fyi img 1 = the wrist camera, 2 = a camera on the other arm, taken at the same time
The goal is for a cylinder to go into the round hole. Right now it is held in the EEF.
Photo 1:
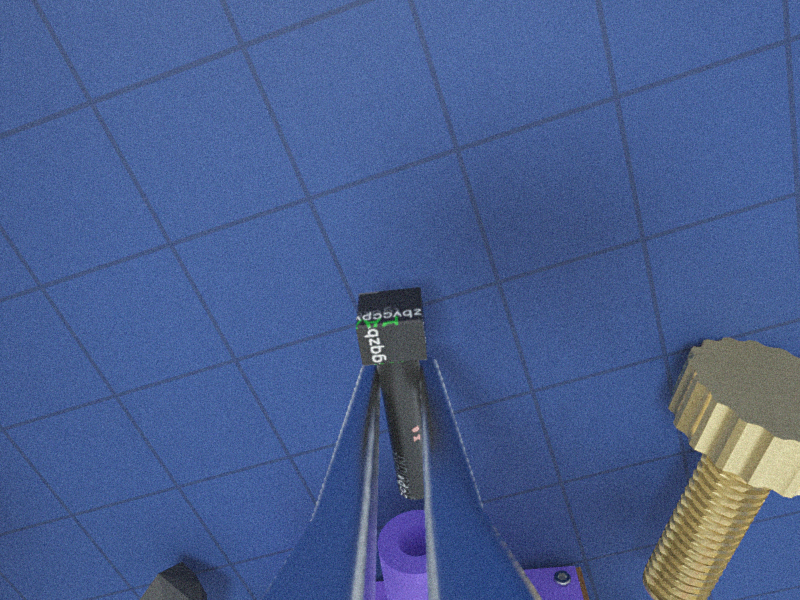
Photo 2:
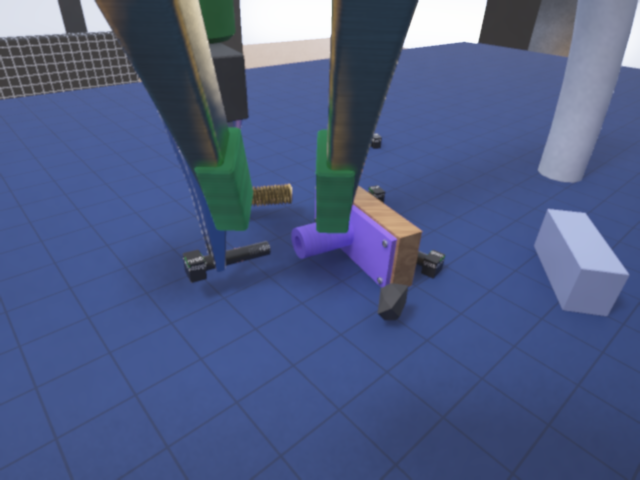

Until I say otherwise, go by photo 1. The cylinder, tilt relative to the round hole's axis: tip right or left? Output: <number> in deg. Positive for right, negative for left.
+1
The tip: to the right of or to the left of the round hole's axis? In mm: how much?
2.1 mm right
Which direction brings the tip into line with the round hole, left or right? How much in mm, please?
2.1 mm left
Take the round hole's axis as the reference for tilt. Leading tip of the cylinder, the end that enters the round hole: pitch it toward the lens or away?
Toward the lens
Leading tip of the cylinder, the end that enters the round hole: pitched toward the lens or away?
Away
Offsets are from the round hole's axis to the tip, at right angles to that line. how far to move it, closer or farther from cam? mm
farther, 2.0 mm
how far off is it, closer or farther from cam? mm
closer, 2.0 mm
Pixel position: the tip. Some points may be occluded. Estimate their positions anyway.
(416, 485)
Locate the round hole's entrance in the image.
(417, 540)
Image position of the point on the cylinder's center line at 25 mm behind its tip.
(406, 418)
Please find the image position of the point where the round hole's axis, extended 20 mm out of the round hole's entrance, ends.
(410, 492)
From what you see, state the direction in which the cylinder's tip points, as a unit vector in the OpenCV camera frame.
[0.12, 0.84, 0.52]
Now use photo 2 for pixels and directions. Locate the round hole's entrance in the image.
(298, 243)
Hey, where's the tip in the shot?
(267, 247)
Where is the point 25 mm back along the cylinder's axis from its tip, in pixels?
(235, 255)
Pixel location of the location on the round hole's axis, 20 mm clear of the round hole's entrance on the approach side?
(274, 249)
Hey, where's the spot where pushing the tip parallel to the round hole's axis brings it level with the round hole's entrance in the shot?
(297, 240)
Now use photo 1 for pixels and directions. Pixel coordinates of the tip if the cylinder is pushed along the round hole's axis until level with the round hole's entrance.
(425, 544)
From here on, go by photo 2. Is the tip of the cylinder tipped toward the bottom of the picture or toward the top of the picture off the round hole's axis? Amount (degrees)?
1° down
